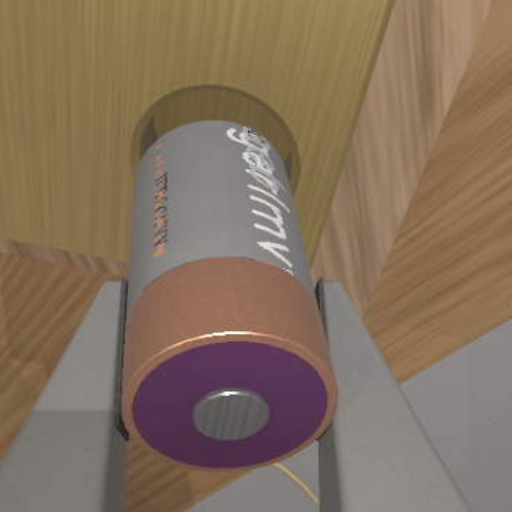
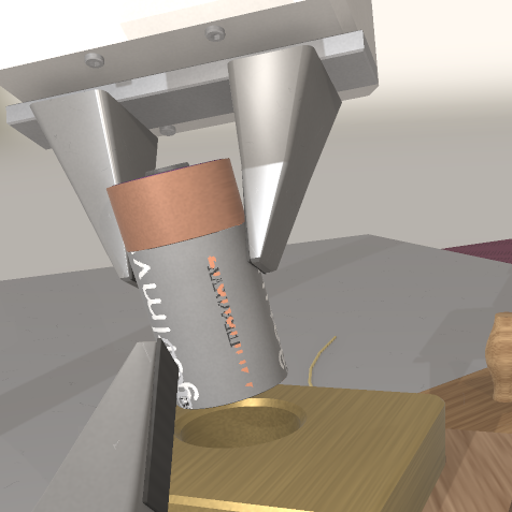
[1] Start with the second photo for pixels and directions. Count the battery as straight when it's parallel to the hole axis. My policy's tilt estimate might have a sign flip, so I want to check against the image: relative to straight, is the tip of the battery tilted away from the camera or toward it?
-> The tip is tilted toward the camera.
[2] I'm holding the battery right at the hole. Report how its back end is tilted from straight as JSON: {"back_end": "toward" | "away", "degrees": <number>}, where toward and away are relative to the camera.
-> {"back_end": "away", "degrees": 3}
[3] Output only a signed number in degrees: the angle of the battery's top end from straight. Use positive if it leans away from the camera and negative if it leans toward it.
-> 3
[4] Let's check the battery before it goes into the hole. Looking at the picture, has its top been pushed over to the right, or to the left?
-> Left
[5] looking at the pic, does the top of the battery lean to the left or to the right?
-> left
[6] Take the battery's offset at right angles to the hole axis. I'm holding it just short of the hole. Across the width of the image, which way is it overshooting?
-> To the left.
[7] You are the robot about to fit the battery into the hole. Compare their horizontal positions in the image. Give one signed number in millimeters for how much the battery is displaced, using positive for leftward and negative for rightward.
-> +1.0 mm
